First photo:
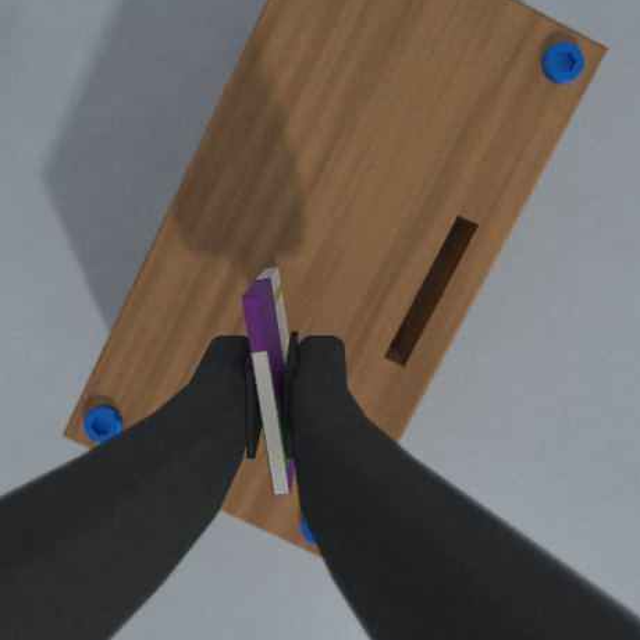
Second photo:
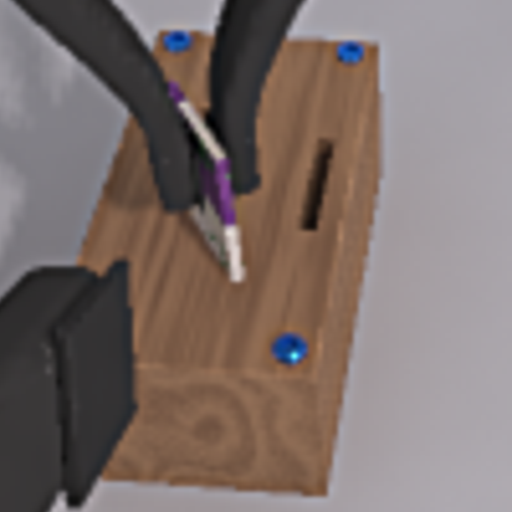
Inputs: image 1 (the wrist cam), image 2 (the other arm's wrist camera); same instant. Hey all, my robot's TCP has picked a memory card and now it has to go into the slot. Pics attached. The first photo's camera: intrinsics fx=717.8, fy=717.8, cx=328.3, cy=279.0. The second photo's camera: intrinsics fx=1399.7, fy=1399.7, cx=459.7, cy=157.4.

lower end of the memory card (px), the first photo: (283, 341)
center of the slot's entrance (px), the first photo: (430, 292)
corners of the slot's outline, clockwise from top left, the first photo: (458, 214), (479, 225), (404, 367), (383, 357)
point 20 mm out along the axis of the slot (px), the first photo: (452, 313)
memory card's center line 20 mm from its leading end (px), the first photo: (273, 371)
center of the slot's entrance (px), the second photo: (317, 183)
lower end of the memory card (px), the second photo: (213, 240)
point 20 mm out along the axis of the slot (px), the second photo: (311, 110)
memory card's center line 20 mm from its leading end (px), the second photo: (202, 167)
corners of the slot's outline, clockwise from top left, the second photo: (317, 138), (335, 140), (316, 230), (297, 229)
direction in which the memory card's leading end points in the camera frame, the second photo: [-0.01, 0.72, 0.69]
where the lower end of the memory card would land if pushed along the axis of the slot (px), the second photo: (214, 241)
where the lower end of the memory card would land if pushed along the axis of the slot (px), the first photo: (283, 341)
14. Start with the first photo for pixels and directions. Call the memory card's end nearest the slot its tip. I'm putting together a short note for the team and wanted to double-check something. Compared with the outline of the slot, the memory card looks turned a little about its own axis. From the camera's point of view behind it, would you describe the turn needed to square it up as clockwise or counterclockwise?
Clockwise
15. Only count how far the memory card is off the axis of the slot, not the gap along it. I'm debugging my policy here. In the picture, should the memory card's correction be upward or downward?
Upward
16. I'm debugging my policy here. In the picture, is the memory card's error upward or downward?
Downward
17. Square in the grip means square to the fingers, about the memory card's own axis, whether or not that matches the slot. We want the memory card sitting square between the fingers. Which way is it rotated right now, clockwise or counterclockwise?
Right now it's rotated counterclockwise, by 8°.
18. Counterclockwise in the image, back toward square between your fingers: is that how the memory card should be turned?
No
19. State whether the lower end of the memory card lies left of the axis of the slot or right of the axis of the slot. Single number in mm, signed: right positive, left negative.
-23.6
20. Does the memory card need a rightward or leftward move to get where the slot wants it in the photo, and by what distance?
Rightward, 23.6 mm
